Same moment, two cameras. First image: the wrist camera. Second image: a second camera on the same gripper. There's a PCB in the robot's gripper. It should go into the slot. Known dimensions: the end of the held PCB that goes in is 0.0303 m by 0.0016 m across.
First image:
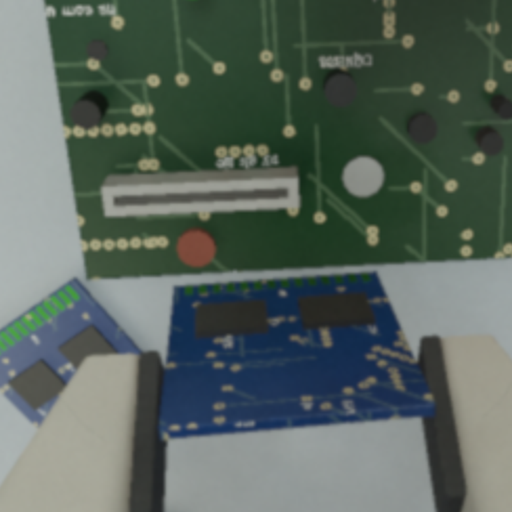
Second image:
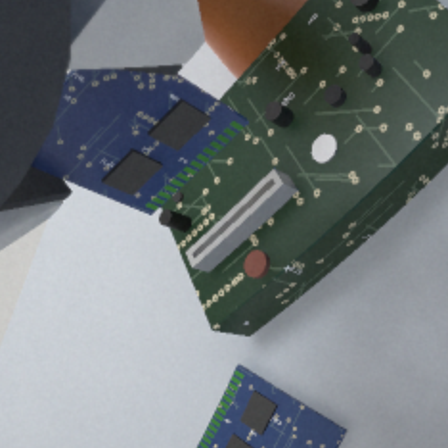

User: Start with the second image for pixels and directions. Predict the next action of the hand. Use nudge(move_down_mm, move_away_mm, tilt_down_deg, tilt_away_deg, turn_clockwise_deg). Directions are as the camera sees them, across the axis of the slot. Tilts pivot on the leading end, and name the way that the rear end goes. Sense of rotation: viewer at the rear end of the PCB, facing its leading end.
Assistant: nudge(8.1, 10.9, 3, 2, 0)
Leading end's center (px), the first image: [276, 282]
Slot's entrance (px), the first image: [201, 197]
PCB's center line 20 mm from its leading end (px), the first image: [286, 341]
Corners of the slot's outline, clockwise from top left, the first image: [112, 196], [288, 187], [288, 198], [114, 206]
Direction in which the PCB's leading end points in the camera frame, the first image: [-0.12, -0.41, 0.90]
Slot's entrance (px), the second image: [232, 220]
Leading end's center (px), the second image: [198, 169]
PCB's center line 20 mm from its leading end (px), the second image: [132, 135]
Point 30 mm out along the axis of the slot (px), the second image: [149, 189]
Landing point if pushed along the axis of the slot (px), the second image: [274, 202]
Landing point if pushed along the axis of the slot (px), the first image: [274, 220]

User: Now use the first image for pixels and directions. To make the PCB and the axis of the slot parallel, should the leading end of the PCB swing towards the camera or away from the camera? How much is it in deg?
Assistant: 0°
